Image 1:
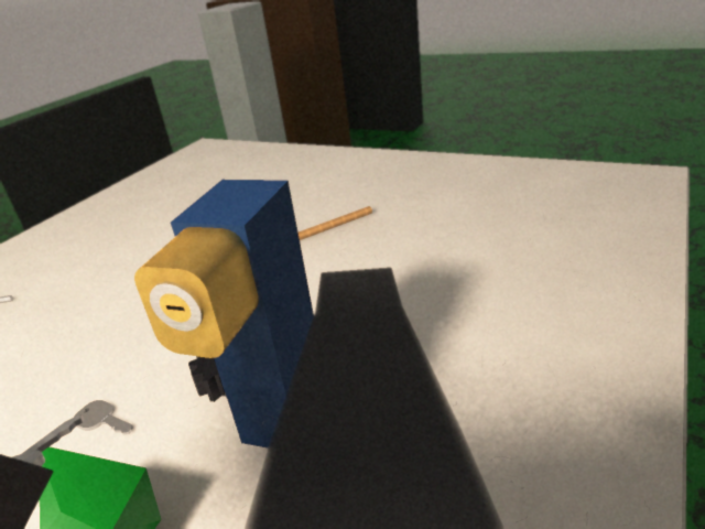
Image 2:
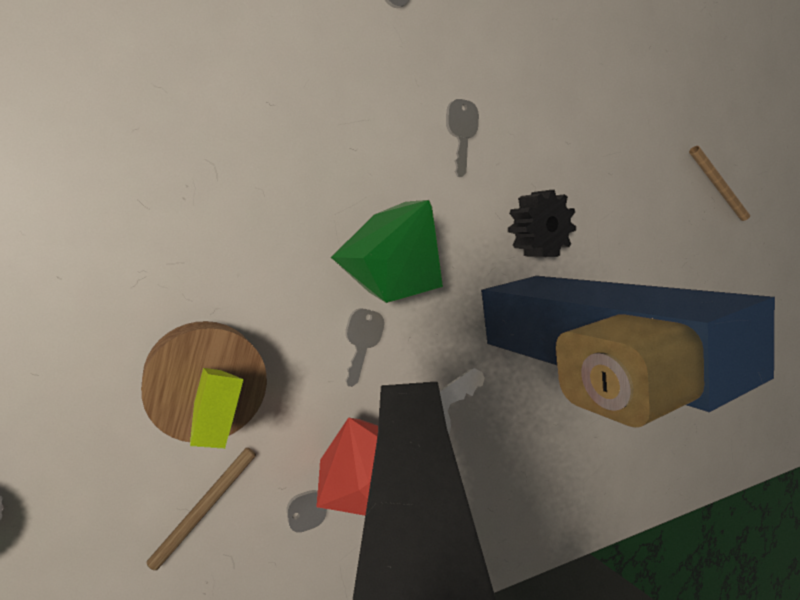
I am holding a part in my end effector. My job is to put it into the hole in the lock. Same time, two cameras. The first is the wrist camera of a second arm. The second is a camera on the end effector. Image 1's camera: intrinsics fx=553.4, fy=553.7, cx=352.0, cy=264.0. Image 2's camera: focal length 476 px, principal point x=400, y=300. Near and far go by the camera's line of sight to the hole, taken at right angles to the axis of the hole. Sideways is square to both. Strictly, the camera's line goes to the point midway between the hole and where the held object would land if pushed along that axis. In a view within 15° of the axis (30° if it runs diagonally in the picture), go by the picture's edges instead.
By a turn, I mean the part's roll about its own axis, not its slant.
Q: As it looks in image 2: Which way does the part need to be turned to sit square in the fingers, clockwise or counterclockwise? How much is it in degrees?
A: clockwise, 28°
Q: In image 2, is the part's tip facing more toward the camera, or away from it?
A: away
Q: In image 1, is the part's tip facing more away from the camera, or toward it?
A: away
